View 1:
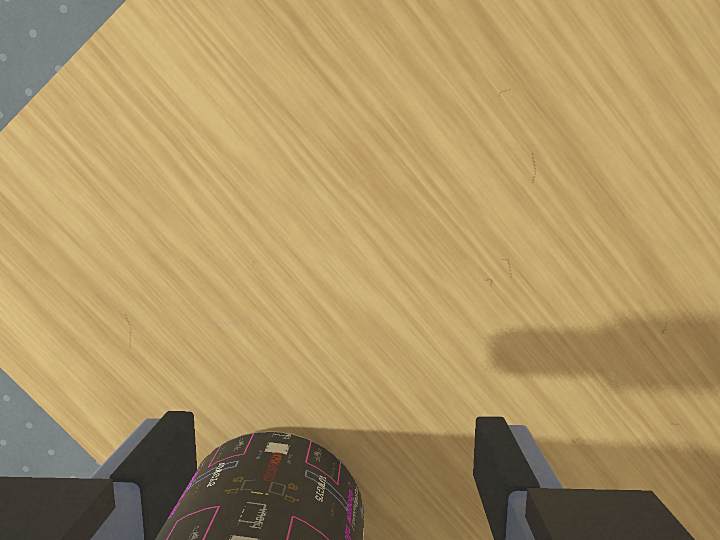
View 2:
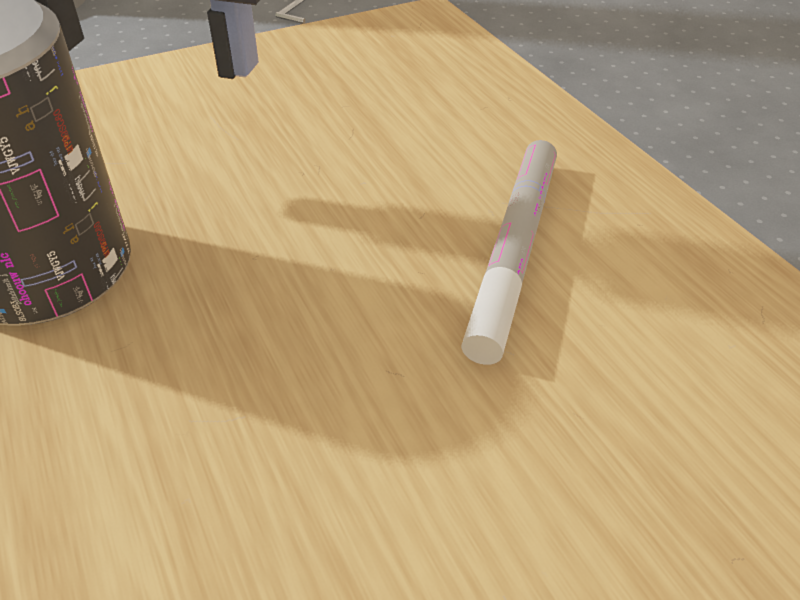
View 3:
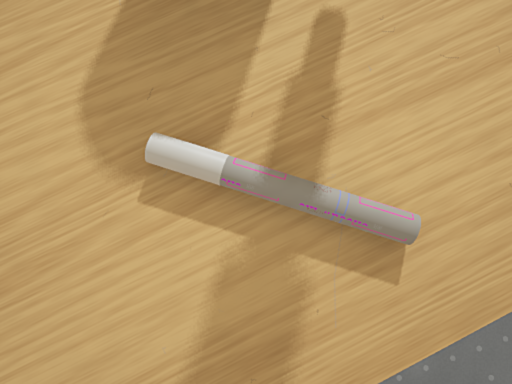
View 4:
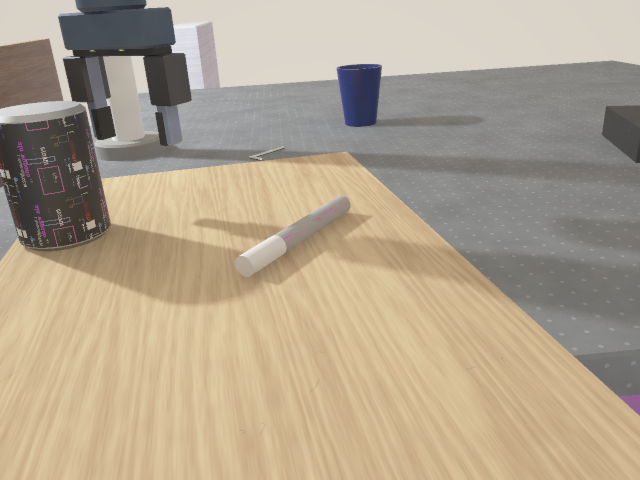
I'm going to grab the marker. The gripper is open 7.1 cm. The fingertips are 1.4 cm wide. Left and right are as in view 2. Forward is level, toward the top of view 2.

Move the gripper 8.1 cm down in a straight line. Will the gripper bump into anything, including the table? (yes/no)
yes
